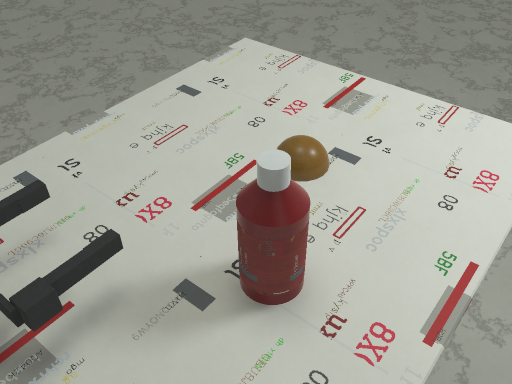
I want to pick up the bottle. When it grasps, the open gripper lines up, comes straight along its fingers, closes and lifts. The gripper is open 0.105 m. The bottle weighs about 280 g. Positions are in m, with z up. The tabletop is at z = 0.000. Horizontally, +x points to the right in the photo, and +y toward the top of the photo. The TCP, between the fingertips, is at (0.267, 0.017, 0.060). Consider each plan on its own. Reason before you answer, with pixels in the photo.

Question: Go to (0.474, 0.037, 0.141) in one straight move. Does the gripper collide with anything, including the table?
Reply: Path of the gripper's tip: (78, 211) to (289, 130)
Height above the table: 0.060 m to 0.141 m
After 0.117 m, a finger hits the bottle at (236, 196).
Answer: Yes.

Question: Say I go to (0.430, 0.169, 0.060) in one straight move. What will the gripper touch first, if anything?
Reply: Path of the gripper's tip: (78, 211) to (245, 126)
Height above the table: 0.060 m to 0.060 m
Nothing is in the way.
Answer: Nothing

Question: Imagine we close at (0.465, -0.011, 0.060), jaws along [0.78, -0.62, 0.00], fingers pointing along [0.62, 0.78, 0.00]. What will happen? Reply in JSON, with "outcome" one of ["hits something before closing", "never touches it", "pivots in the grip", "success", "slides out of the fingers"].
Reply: Open fingertips: (236, 207) and (326, 256)
Their height above the table: 0.060 m
Way in: clear.
The fingers overlap it by 0.043 m from their tips.
Width at the pads: 0.064 m
Once gripped, the pads press on it head-on.
Weight: about 280 g
Center of mass: (272, 236)
The pads can hold that.
Answer: {"outcome": "success"}

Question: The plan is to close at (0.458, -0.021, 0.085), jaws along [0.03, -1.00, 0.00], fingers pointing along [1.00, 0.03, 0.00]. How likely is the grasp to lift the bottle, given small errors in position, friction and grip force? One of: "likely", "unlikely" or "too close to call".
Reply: Open fingertips: (270, 181) and (276, 263)
Their height above the table: 0.085 m
Way in: clear.
The fingers overlap it by 0.033 m from their tips.
Width at the pads: 0.063 m
Once gripped, the pads press on it head-on.
Weight: about 280 g
Center of mass: (272, 236)
The pads can hold that.
Answer: likely

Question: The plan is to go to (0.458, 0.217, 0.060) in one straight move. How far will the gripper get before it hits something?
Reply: Path of the gripper's tip: (78, 211) to (268, 105)
Height above the table: 0.060 m to 0.060 m
Nothing is in the way.
Answer: All the way
